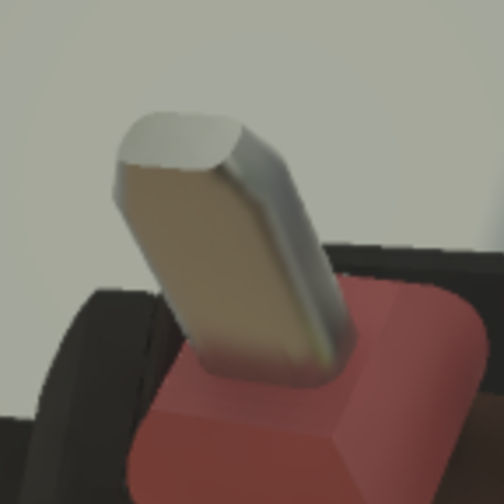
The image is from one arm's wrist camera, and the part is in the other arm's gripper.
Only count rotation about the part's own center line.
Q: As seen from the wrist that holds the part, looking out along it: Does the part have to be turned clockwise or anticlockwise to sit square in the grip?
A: clockwise
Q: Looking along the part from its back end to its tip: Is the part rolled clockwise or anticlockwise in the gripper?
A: anticlockwise
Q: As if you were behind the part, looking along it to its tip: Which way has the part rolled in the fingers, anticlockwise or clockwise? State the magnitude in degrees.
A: anticlockwise, 7 degrees
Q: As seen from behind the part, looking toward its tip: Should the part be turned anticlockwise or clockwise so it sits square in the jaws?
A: clockwise
